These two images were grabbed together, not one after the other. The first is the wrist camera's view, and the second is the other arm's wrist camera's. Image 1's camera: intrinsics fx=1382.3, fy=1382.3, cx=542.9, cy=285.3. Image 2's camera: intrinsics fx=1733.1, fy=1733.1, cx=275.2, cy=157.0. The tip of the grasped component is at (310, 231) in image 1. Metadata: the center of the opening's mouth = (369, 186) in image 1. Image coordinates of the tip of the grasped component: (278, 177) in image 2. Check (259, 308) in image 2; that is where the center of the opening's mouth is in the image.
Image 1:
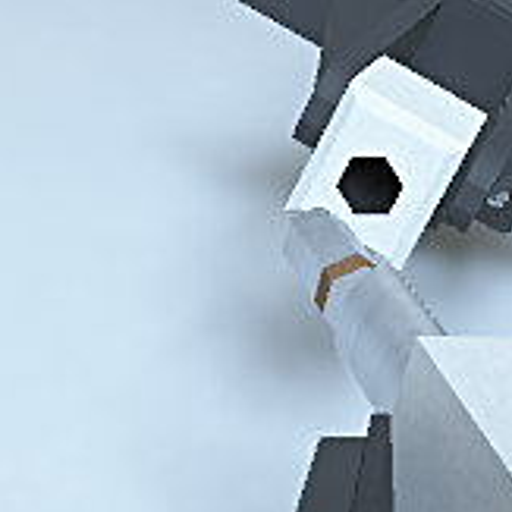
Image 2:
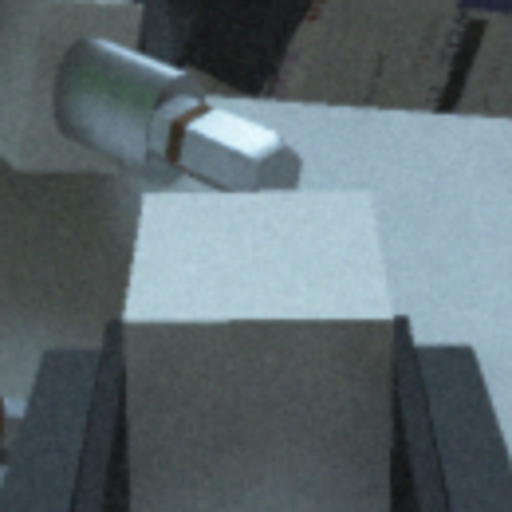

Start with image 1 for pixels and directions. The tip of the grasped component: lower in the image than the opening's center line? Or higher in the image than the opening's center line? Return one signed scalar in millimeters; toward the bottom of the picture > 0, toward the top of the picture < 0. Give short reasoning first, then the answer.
Tip at (310, 231), opening at (369, 186)
Gap along the axis ≈ 26.4 mm
Pushed straight in, it lands at (359, 174)
Its miss has a component of 12.0 px toward the top of the picture
Scale that way ≈ 8.27 px/mm
Offset = 12.0 / 8.27 = 1.5 mm
Final answer: -1.5
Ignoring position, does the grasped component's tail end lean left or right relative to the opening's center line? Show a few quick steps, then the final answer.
Tip at (310, 231)
30 mm back along its center line: (433, 405)
If it were straight, that would be at (226, 327)
The difference has a component of 187.5 px right
At about 12.08 px/mm, that's 187.5 / 12.08 = 15.5 mm
Its tail end leans asin(15.5 / 30) = 31° that way, so its tip points left
Final answer: right
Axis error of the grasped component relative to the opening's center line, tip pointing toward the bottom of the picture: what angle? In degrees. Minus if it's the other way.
-17
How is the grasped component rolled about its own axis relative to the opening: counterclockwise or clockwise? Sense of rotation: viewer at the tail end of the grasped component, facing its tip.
counterclockwise
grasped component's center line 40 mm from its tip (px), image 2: (47, 71)
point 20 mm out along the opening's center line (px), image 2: (258, 210)
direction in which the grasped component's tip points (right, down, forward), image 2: [0.60, 0.27, -0.75]
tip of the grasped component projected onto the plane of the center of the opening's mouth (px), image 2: (283, 300)
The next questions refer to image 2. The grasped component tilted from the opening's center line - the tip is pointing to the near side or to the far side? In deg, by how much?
far side, 1°
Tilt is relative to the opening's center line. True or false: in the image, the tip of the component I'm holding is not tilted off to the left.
True
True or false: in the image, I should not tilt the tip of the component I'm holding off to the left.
False
